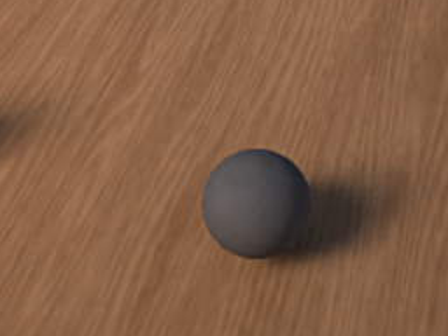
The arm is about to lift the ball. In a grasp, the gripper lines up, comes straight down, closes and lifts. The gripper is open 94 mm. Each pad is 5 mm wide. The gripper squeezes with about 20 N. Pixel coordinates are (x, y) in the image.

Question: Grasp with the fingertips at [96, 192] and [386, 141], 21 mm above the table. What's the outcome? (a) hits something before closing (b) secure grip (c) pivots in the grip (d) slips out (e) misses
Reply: d
